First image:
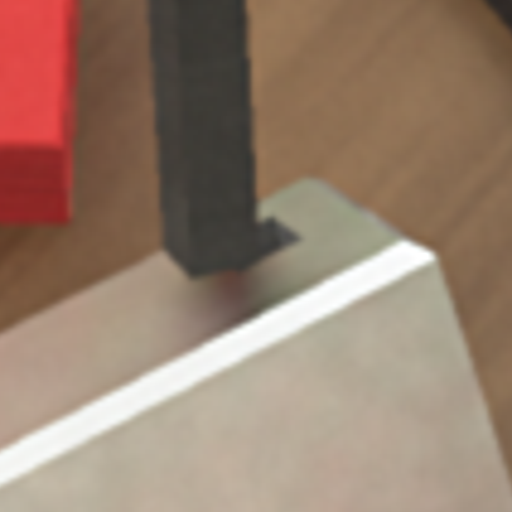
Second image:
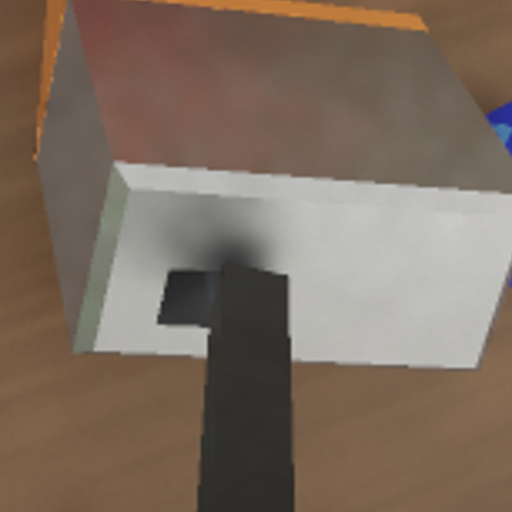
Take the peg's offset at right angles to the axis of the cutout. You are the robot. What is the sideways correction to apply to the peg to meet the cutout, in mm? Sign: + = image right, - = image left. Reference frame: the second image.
-5 mm
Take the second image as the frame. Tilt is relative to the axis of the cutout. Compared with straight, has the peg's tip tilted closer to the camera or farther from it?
Farther from the camera.
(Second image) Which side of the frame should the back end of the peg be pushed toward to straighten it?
Right
